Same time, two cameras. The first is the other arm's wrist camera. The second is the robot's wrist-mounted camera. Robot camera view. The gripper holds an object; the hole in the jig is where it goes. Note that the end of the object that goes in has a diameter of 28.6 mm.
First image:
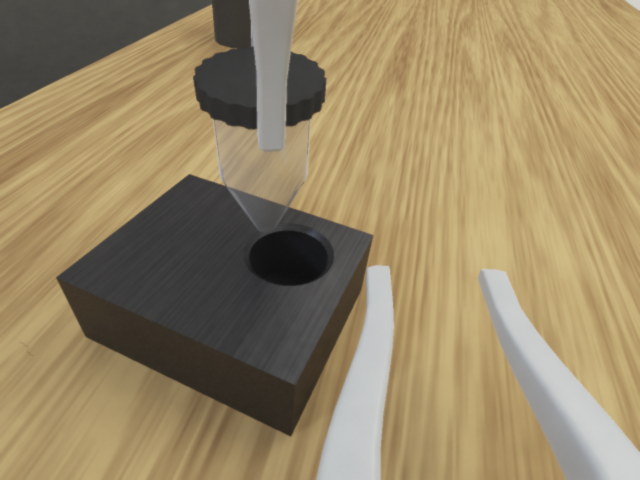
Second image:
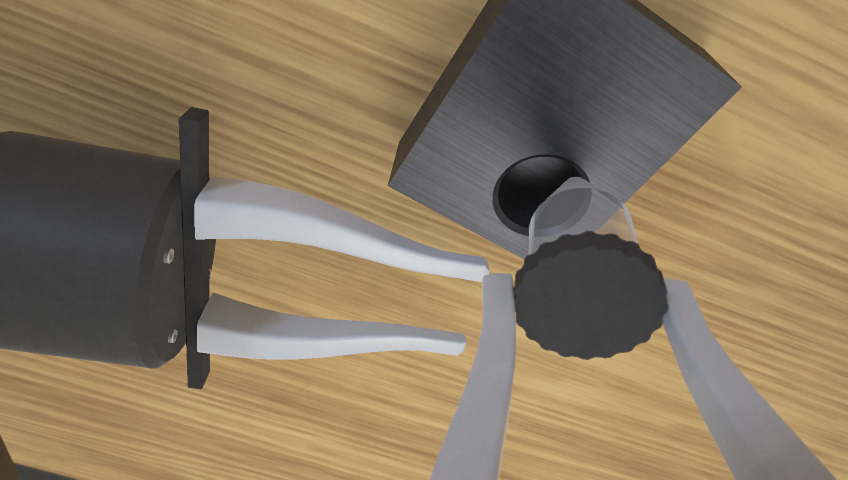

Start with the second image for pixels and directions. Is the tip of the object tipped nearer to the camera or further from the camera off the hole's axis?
Further
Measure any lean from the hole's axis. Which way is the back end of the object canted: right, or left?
It's canted left.
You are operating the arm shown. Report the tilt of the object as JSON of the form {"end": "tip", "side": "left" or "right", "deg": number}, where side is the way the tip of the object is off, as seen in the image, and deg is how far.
{"end": "tip", "side": "right", "deg": 4.2}
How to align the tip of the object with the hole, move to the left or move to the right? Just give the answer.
Left
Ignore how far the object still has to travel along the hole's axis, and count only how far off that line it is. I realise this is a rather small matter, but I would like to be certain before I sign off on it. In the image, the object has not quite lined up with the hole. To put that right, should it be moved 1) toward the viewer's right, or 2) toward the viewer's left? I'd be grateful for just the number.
2
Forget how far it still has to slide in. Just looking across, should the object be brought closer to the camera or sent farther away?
farther away
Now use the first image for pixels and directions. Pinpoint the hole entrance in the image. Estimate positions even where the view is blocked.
(289, 252)
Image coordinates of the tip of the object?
(266, 225)
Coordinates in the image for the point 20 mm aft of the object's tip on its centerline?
(264, 183)
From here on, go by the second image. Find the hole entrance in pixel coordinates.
(541, 197)
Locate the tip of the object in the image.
(575, 186)
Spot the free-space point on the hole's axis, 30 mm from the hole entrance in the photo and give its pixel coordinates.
(550, 252)
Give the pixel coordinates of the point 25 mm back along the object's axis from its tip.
(579, 230)
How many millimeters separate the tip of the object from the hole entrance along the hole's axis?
5 mm
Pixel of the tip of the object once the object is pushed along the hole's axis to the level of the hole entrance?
(572, 178)
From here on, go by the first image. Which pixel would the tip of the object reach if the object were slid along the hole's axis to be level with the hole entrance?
(266, 235)
